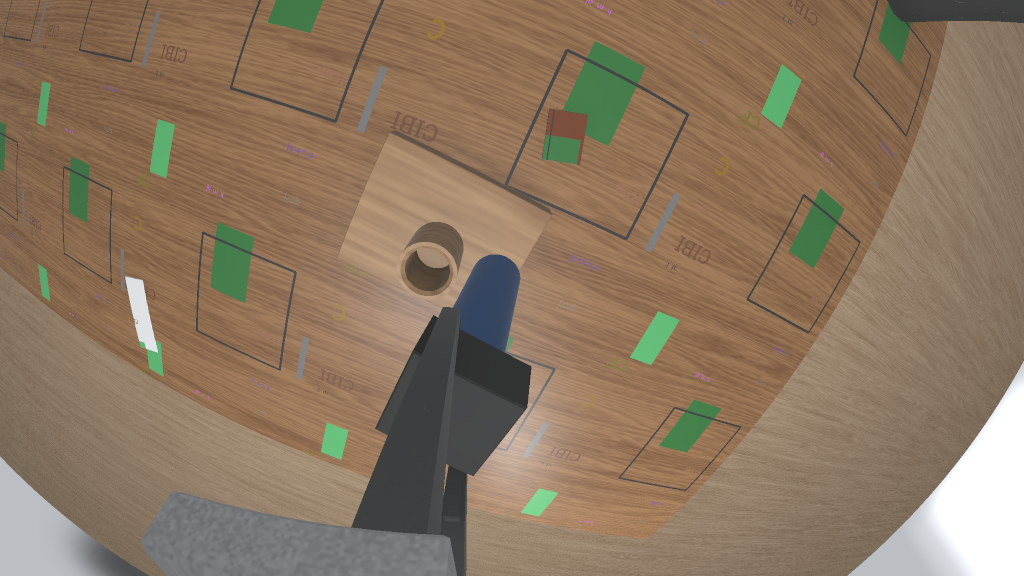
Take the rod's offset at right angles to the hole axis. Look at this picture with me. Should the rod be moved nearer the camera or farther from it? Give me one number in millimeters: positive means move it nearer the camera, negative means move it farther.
-10.5 mm
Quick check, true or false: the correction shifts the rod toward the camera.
False
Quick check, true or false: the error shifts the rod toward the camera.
True
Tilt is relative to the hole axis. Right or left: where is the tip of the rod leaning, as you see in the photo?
right
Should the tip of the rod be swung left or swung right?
It should be swung left.
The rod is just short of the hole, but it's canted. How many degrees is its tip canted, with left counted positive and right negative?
-7°
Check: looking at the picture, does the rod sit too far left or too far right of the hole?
Too far right
